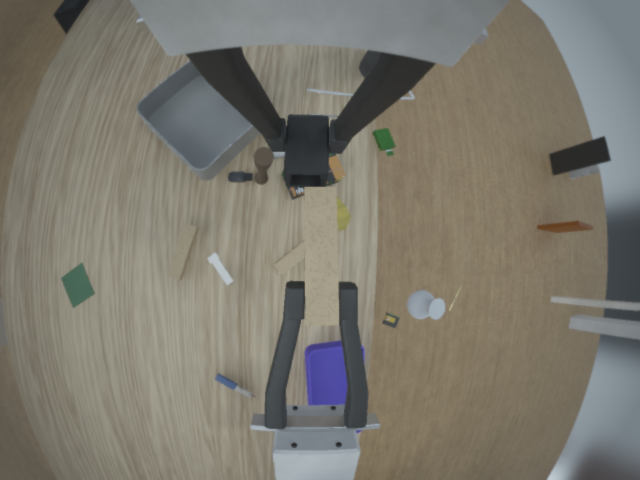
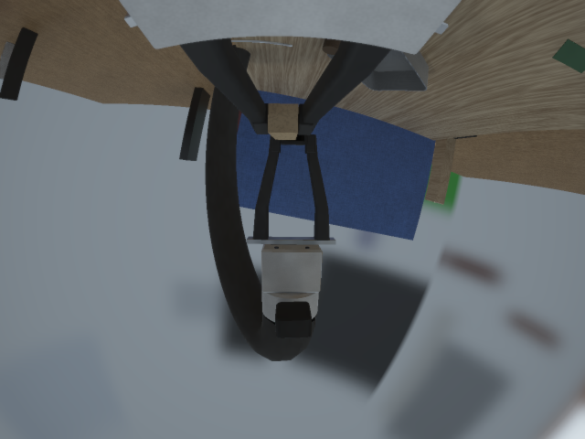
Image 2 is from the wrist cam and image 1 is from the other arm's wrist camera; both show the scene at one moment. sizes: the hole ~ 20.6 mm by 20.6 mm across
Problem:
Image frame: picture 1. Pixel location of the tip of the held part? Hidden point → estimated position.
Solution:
x=319, y=191

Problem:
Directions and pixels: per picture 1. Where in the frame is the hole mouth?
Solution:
x=305, y=180

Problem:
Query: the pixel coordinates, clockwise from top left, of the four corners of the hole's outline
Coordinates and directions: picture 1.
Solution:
x=289, y=174, x=322, y=175, x=320, y=186, x=291, y=185

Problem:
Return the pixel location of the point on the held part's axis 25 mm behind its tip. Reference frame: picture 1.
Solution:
x=319, y=229

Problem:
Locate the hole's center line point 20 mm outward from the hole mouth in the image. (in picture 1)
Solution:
x=304, y=209

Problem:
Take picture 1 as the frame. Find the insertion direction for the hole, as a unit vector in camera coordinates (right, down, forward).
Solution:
[0.02, -0.99, 0.15]

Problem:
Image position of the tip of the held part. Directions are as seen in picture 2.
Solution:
x=285, y=130

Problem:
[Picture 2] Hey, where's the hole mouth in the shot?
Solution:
x=294, y=131

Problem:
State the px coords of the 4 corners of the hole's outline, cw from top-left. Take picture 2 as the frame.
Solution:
x=284, y=121, x=304, y=121, x=304, y=141, x=284, y=140

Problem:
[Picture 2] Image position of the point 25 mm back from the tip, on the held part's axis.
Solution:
x=285, y=127

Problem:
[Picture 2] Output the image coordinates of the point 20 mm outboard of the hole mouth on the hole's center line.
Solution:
x=295, y=129

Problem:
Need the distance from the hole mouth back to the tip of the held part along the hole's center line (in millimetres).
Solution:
7.4

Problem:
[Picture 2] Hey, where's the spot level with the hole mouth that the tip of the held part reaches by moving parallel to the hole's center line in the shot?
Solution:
x=285, y=130

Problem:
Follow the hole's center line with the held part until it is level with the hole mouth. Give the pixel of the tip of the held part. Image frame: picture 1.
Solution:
x=319, y=181

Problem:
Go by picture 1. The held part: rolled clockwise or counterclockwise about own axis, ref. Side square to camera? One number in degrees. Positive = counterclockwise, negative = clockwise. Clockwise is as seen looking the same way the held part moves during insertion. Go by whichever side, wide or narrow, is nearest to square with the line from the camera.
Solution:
-3.8

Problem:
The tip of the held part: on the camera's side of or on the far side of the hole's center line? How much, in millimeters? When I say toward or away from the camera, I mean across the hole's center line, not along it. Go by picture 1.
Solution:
0.4 mm to the far side

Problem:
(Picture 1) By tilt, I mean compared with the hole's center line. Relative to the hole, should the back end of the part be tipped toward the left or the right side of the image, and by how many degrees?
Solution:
Toward the left side, 1.8 degrees

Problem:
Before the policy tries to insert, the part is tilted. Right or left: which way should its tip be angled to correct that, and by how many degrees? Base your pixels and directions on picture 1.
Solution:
Right, 1.8 degrees

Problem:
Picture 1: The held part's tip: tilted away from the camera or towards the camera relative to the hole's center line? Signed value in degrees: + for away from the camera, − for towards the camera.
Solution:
-1.1
